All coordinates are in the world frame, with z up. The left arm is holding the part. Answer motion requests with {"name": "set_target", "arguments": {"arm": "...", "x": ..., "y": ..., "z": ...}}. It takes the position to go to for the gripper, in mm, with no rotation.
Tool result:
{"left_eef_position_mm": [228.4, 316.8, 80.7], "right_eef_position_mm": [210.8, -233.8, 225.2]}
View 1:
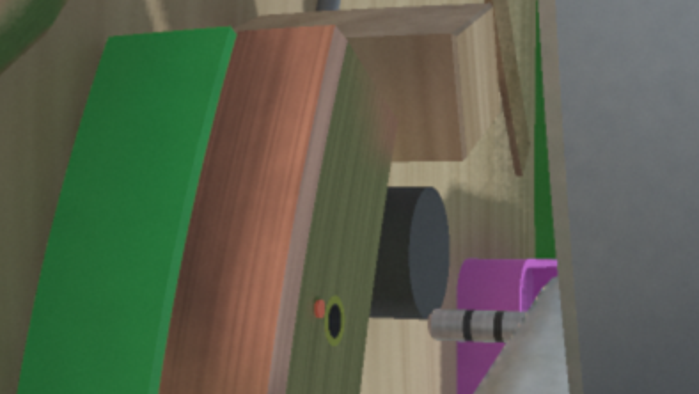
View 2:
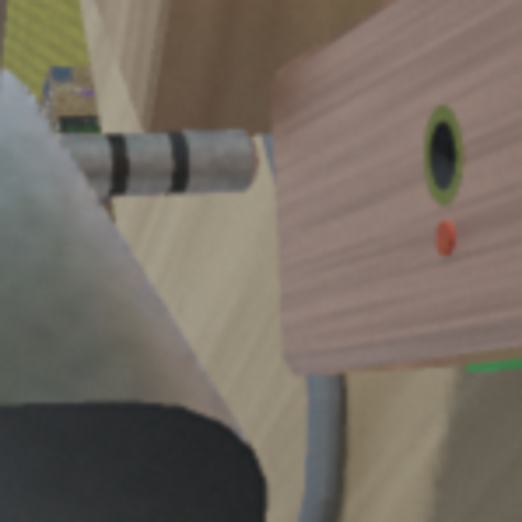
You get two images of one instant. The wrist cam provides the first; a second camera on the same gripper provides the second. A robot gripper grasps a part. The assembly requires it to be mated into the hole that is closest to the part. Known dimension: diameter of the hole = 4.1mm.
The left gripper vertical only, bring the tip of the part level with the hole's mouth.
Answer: {"name": "set_target", "arguments": {"arm": "left", "x": 228.4, "y": 316.8, "z": 68.7}}
